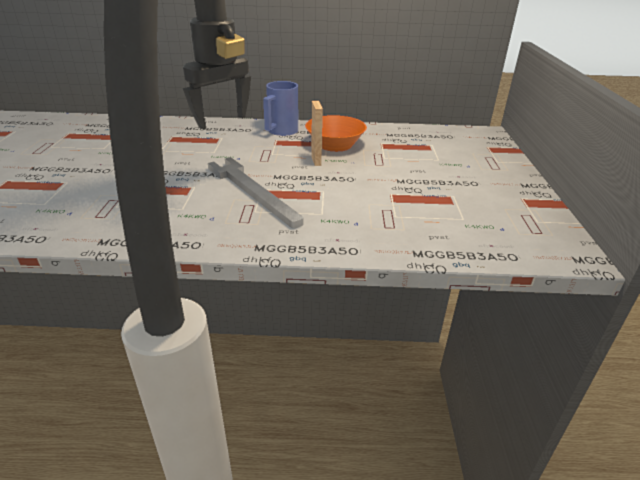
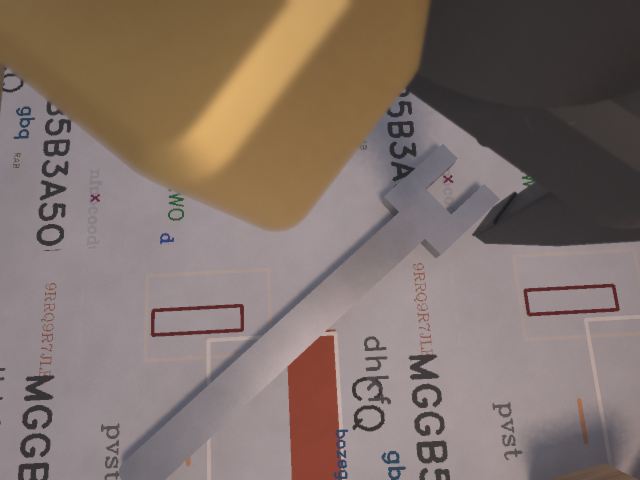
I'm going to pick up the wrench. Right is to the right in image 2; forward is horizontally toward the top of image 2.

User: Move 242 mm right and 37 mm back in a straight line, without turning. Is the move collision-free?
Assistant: Yes
